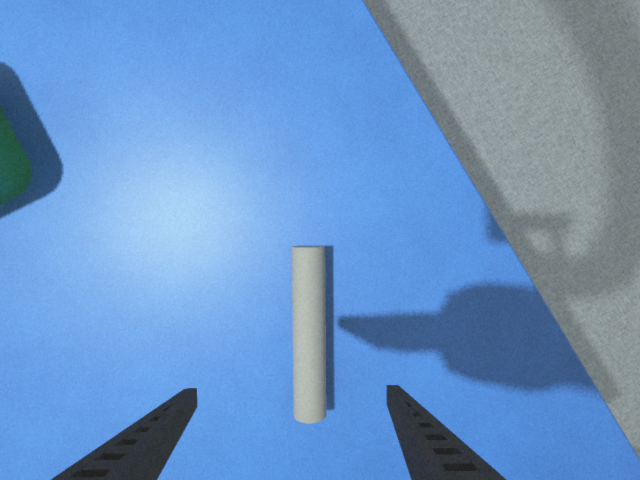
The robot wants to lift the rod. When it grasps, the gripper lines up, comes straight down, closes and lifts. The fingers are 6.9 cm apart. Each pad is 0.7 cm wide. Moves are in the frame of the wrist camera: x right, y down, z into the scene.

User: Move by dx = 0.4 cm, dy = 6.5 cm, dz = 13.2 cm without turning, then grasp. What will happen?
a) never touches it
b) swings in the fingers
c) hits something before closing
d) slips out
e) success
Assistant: e
